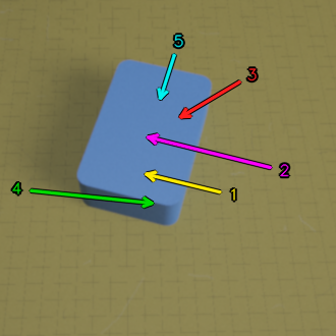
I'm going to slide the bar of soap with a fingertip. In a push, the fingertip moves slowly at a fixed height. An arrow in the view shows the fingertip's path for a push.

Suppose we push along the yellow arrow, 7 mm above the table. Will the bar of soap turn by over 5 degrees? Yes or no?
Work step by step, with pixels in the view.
The push goes from (219, 192) to (146, 174).
In the view, it goes mostly left.
The center of mass is at (147, 139). Projected to the push's height, it's at (147, 144).
The push's line passes below the center of mass.
Pushing left, below the center of mass, turns it clockwise.
Answer: Yes
